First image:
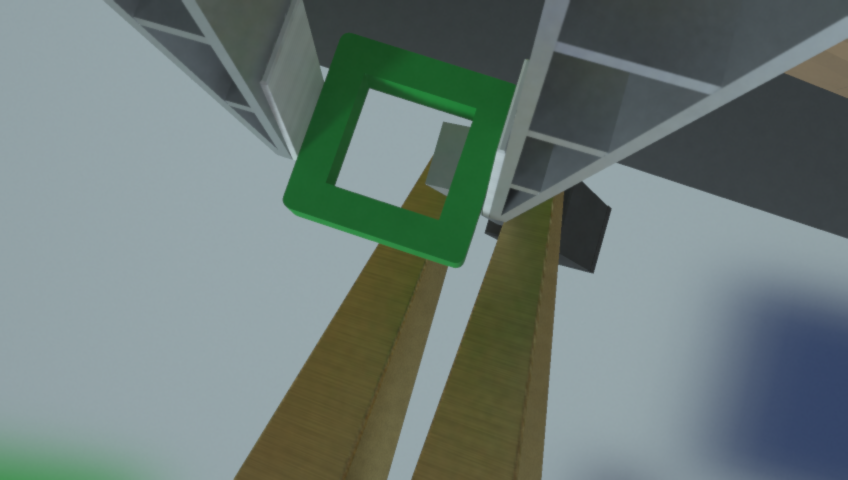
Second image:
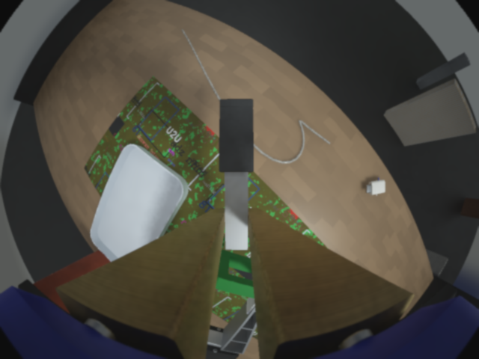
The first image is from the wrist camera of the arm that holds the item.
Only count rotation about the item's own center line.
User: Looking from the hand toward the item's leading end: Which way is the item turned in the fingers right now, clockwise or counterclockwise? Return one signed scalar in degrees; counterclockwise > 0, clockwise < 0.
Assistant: -2

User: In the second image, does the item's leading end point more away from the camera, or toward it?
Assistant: toward

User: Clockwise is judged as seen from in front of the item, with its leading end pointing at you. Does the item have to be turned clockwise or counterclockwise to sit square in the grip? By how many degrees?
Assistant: clockwise, 2°

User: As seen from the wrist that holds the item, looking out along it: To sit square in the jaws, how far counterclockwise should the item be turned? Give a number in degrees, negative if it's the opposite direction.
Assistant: +2
